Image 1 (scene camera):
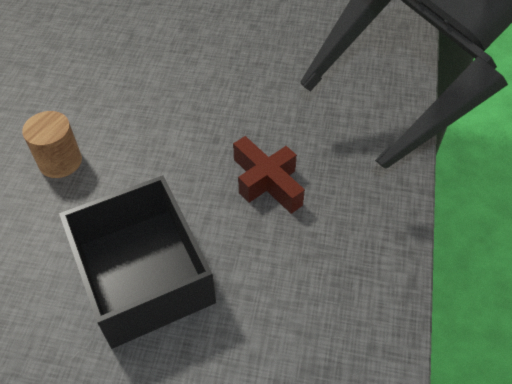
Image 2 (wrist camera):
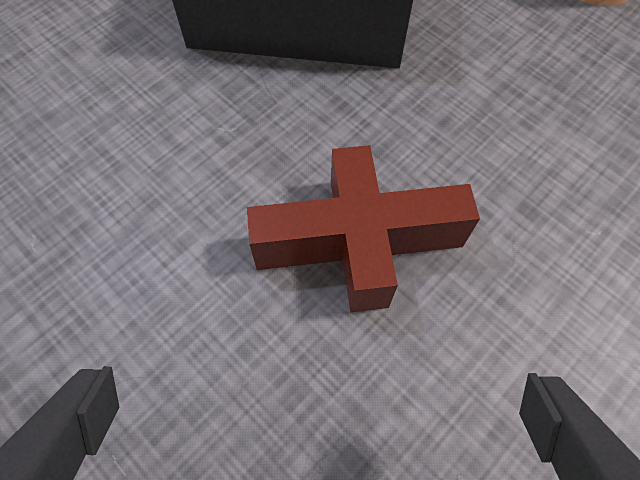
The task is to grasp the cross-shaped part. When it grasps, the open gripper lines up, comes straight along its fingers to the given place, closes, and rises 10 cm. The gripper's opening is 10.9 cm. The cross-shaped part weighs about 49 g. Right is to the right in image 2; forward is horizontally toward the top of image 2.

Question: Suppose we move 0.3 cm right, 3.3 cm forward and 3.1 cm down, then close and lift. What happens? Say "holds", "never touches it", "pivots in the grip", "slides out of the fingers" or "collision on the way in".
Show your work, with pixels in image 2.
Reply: Open fingertips: (172, 304) and (485, 309)
Their height above the table: 2.7 cm
Way in: clear.
Between the pads: nothing. They close 0.6 cm short of it.
Answer: never touches it

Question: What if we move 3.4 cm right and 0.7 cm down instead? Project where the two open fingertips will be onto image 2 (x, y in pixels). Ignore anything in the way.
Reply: (247, 391) and (634, 397)
